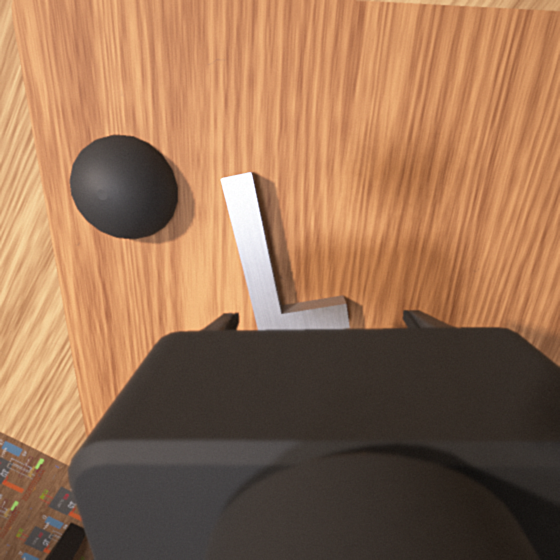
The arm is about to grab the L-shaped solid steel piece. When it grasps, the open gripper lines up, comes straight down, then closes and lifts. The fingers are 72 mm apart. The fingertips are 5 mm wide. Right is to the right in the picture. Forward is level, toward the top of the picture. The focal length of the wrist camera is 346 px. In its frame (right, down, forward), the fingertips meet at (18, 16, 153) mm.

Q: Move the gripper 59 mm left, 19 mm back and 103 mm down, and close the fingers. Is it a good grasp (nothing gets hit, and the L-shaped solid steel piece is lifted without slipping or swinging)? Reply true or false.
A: true

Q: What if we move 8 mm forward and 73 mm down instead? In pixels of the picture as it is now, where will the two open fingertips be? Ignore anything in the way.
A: (256, 254) and (370, 251)

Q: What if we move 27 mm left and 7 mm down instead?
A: (183, 309) and (337, 306)

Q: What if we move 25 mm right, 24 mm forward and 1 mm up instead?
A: (297, 267) and (473, 263)

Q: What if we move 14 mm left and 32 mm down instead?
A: (222, 290) and (357, 287)
